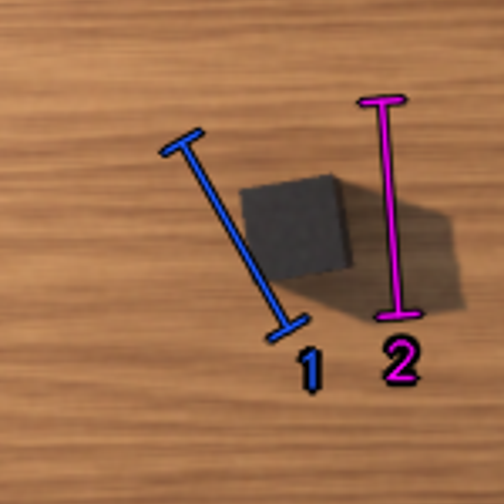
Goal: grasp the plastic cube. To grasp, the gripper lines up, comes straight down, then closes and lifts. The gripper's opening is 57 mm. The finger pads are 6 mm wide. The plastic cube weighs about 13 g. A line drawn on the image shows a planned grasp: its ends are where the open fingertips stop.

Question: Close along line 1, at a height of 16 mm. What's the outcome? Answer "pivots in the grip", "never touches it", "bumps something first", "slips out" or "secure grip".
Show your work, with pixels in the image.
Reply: Open fingertips: (182, 142) and (288, 328)
Way in: clear.
The fingers overlap it by 8 mm from their tips.
They meet a corner or a slope.
That's too steep for friction to hold.
Answer: slips out
